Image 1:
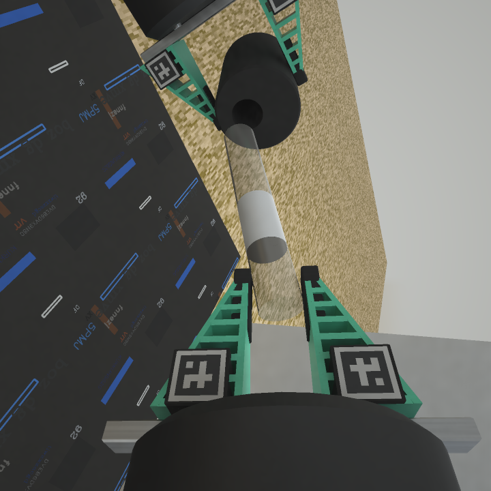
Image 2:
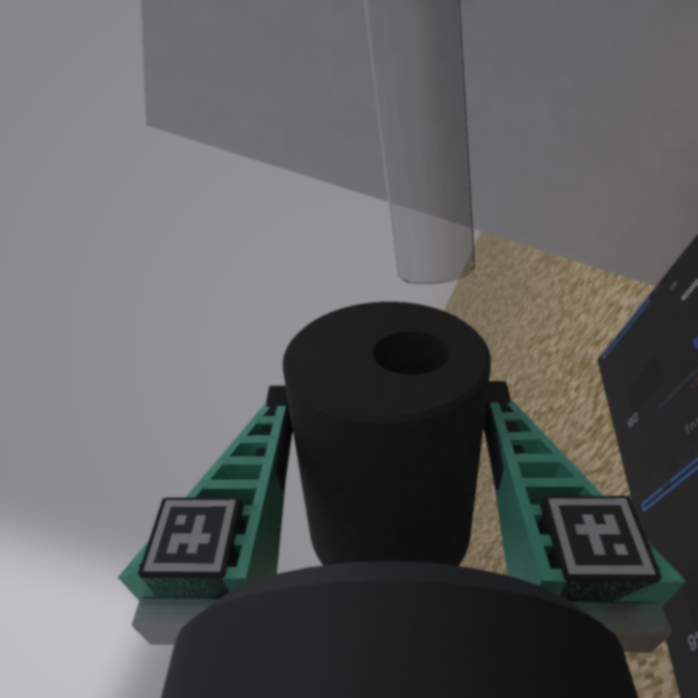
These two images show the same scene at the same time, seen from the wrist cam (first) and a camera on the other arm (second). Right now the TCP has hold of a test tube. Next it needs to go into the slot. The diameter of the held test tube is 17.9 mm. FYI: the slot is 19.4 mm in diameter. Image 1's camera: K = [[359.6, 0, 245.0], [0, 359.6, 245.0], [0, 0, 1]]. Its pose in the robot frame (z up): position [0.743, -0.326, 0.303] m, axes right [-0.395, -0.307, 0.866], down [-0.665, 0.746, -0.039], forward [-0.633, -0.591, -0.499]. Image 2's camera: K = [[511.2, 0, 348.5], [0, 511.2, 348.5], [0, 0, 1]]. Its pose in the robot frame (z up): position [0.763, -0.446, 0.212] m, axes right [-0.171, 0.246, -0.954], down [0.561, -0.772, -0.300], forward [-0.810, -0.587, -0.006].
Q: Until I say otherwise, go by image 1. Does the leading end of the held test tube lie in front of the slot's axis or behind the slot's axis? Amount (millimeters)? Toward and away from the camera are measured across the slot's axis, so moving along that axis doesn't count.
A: Behind, 4.0 mm
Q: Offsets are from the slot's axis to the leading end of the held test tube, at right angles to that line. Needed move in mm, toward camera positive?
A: 4.0 mm
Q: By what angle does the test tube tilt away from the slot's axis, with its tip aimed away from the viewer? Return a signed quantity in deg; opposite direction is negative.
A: -5
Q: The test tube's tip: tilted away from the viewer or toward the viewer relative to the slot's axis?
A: Toward
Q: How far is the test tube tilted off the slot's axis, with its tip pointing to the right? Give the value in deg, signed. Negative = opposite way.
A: -10
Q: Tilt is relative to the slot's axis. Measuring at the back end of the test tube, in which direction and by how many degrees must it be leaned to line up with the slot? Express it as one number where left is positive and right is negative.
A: +10°
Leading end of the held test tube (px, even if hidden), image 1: (238, 136)
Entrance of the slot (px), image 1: (247, 114)
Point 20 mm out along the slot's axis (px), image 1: (246, 129)
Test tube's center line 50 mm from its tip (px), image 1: (252, 193)
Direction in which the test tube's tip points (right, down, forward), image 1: [-0.15, -0.75, 0.64]
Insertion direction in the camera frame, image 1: [0.03, -0.70, 0.72]
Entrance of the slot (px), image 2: (410, 351)
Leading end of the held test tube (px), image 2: (436, 273)
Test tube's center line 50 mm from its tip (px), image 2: (414, 22)
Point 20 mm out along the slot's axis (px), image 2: (411, 280)
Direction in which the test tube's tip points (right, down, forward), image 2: [0.15, 0.90, 0.40]
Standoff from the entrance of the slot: 21.2 mm
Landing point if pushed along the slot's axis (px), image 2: (433, 349)
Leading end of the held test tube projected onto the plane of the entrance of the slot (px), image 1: (240, 120)
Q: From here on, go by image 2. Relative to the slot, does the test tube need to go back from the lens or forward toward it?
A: Forward toward the lens, 1.4 mm.
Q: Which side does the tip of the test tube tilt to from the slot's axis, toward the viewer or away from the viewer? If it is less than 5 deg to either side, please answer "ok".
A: Toward
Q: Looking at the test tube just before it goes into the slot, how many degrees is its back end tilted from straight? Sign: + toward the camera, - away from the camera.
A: -9°
